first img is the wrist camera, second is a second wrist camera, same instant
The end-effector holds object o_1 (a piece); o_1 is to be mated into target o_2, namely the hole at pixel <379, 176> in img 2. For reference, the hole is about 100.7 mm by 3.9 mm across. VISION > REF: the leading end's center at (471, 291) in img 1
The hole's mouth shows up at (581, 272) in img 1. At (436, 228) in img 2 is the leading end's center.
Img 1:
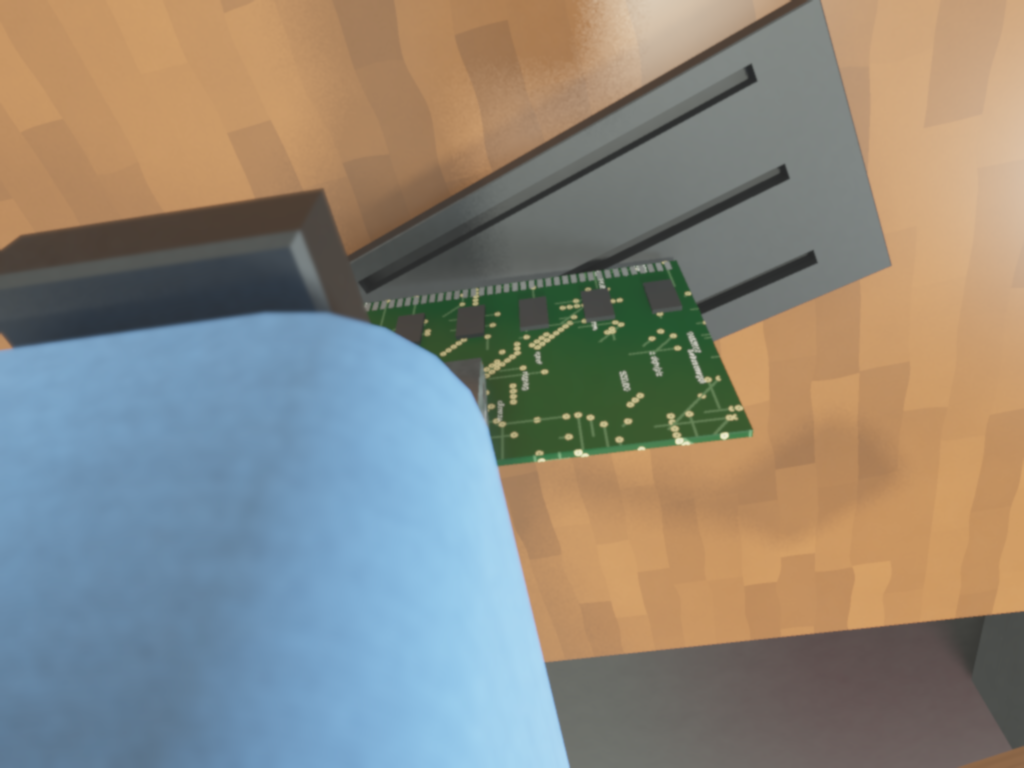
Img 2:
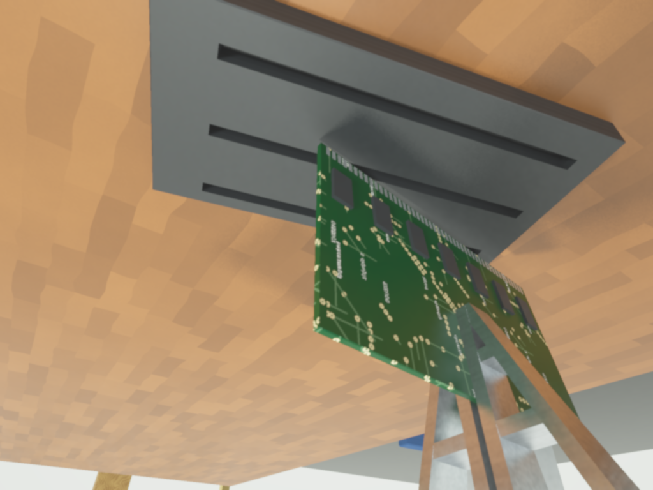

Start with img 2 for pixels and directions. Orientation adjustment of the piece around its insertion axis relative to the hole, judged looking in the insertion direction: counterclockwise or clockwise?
counterclockwise

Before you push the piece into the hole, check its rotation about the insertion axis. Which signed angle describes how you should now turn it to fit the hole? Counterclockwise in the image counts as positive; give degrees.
+21°
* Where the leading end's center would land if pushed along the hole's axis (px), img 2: (434, 217)
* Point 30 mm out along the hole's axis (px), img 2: (386, 256)

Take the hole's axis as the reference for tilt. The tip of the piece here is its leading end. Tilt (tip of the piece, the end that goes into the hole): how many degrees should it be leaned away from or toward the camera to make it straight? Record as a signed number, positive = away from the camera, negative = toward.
-6°

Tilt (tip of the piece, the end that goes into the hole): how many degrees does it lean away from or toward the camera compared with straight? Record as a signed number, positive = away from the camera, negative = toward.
6°
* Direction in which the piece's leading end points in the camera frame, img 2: [-0.01, -0.71, 0.71]

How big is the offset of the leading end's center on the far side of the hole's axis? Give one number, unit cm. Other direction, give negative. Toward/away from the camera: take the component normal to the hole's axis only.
2.21

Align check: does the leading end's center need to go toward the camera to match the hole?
Yes
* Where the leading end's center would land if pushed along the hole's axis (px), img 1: (473, 282)
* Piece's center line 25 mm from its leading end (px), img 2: (454, 288)
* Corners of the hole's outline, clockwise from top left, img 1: (410, 349), (782, 164), (788, 179), (418, 360)
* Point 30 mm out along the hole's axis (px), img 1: (587, 331)
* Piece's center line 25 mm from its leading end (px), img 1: (466, 351)
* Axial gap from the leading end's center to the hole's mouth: 0.51 cm

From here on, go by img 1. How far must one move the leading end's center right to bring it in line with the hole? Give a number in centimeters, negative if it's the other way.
2.63

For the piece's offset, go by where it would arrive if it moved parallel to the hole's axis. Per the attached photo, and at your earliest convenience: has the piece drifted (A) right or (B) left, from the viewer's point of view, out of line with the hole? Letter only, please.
B
